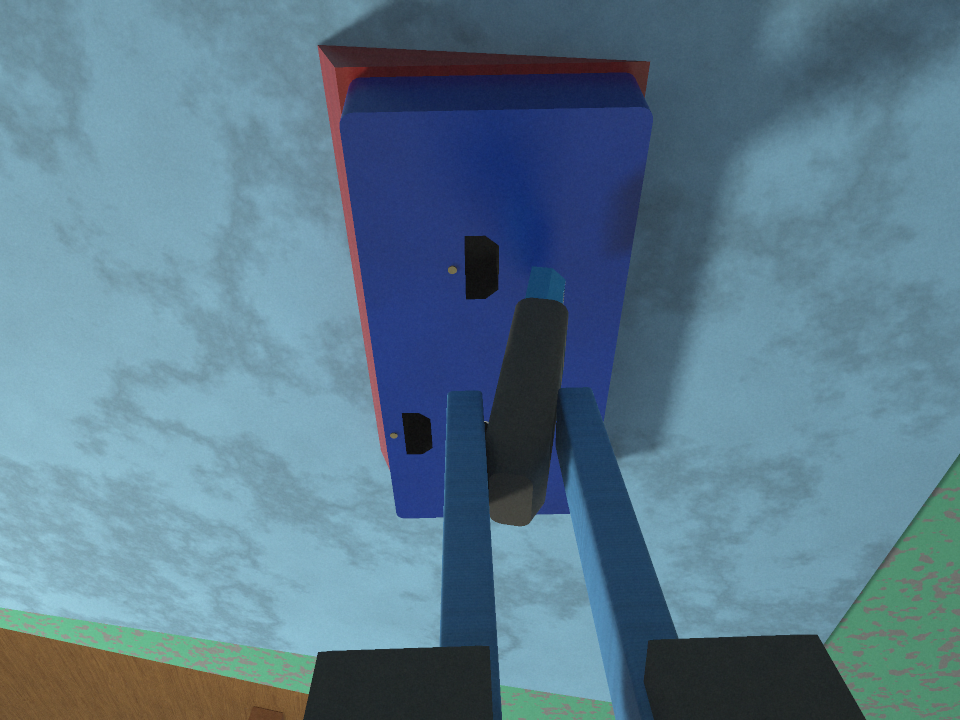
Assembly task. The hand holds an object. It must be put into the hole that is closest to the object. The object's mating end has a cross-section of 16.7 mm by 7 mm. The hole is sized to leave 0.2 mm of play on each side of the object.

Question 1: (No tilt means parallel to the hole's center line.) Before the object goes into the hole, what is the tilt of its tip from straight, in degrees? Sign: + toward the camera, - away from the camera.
-2°
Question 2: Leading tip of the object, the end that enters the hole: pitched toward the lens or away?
Away
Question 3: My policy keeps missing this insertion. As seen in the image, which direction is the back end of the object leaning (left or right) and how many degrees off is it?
Left, 12 degrees
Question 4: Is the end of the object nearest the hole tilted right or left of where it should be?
right
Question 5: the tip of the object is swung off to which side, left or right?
right
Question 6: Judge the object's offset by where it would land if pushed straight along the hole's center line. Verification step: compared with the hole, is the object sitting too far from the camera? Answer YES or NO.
YES
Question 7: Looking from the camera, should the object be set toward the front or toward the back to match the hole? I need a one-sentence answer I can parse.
It should be set toward the front.
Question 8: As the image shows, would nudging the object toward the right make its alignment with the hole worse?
Yes
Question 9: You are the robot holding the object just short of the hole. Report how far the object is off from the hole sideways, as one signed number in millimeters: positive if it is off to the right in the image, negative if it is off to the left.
+13.3 mm
